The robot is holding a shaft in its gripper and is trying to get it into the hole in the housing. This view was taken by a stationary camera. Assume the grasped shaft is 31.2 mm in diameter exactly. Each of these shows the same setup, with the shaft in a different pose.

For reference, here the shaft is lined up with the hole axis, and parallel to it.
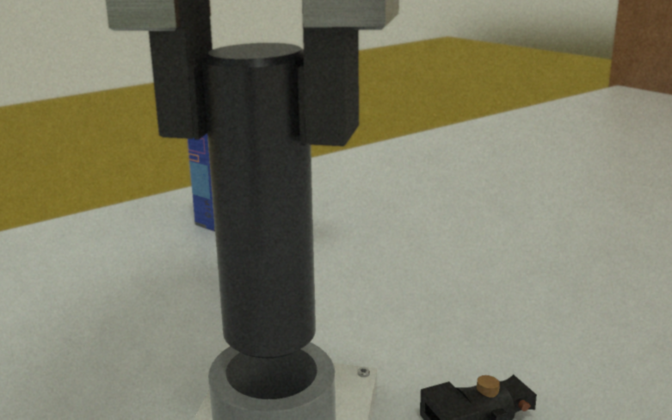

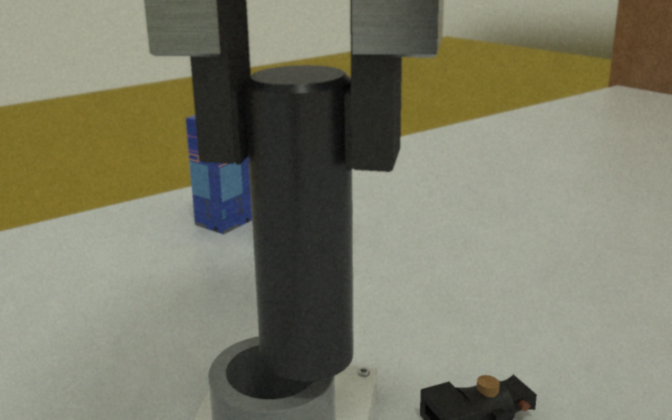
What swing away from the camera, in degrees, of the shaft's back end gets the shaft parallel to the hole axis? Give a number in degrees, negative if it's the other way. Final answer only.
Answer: 0.0
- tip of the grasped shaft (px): (306, 357)

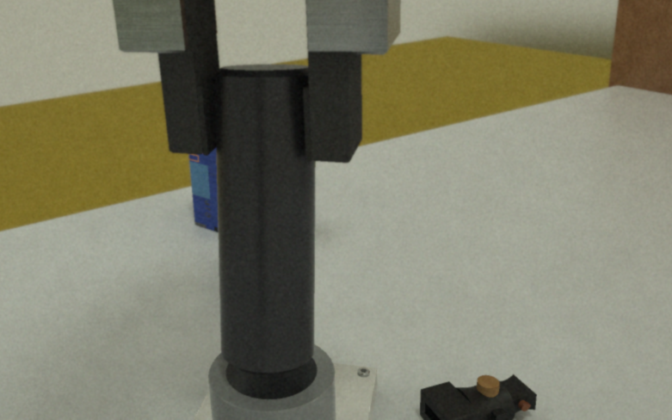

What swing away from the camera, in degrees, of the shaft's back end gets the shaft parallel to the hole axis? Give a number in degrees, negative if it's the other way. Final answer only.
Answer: -7.0
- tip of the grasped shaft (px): (267, 354)

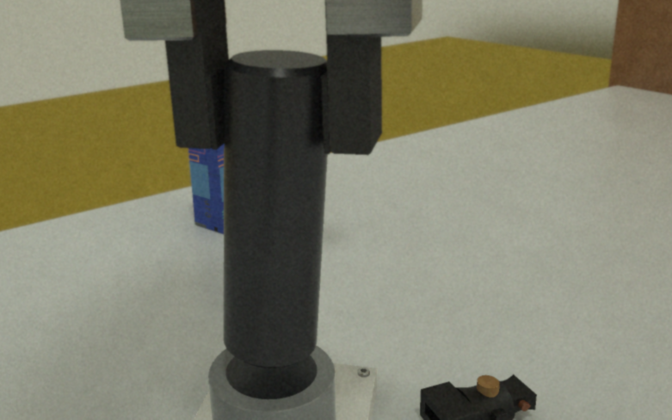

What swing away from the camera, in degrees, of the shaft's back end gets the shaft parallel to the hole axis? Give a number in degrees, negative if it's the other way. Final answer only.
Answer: +0.9
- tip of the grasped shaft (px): (269, 343)

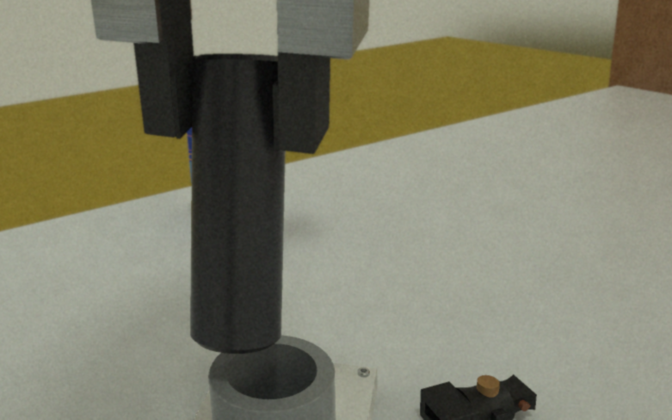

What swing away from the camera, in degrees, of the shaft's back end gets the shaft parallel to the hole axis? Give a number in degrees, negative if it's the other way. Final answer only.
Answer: -13.2
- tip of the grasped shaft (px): (235, 339)

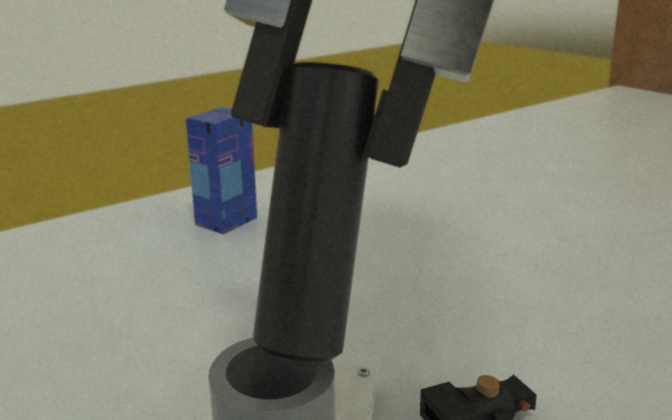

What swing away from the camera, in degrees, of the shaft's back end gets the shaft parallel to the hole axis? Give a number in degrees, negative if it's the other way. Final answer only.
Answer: -18.1
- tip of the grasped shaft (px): (296, 348)

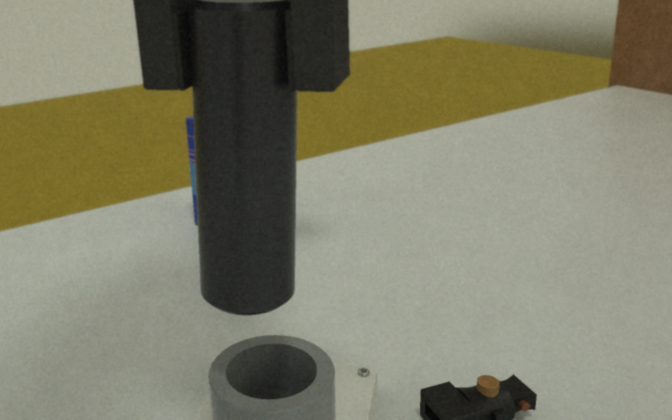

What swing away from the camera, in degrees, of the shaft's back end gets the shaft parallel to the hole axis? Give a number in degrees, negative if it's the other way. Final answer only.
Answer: +0.8
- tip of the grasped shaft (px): (247, 293)

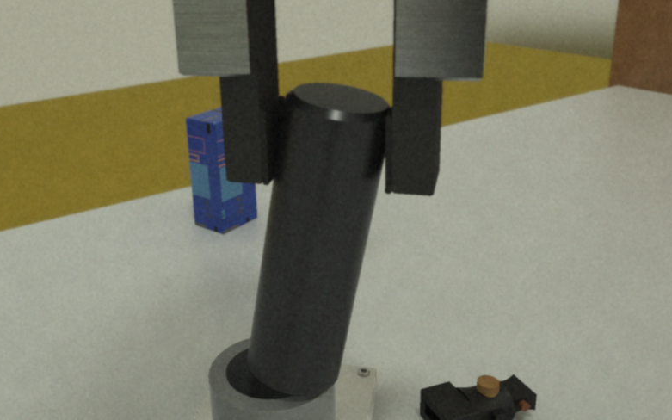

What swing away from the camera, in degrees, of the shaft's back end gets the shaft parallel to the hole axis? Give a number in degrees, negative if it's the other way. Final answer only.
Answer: +3.7
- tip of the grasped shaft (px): (292, 367)
